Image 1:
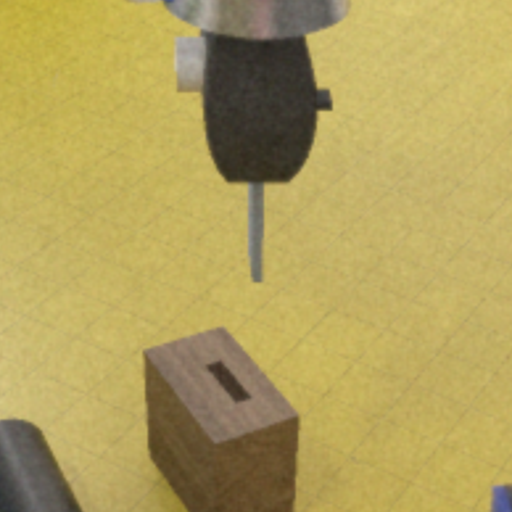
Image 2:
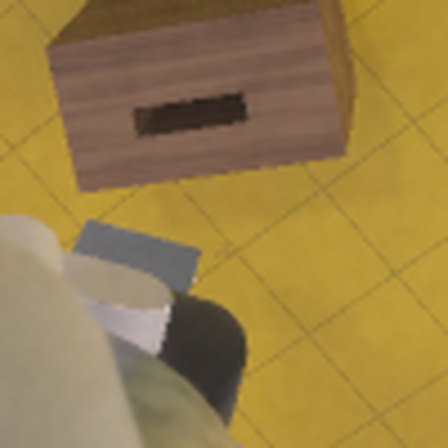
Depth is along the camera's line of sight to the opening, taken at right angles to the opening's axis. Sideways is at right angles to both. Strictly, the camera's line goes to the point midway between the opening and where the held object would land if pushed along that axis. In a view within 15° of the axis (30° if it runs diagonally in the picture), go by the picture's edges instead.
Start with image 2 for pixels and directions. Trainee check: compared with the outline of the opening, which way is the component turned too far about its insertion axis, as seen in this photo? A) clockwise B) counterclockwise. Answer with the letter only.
A

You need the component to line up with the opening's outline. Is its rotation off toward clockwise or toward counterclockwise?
It's off toward clockwise.

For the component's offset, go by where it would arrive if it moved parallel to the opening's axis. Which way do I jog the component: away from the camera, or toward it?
toward

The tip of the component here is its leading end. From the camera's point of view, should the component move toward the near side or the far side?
Toward the near side.

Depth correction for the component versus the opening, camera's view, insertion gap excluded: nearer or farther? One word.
nearer
